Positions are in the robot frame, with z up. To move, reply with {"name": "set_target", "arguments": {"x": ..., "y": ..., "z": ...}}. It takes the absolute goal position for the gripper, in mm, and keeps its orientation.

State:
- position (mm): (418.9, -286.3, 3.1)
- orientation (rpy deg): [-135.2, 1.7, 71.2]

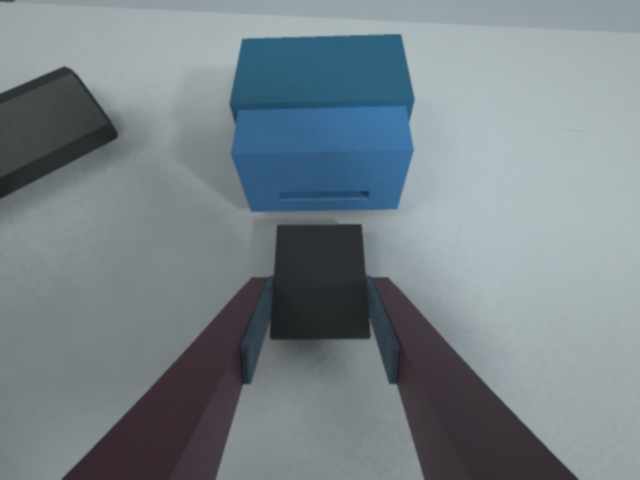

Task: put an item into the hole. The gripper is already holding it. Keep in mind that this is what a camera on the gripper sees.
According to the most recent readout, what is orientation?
[-135.2, 1.7, 71.2]

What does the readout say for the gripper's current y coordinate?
-286.3 mm
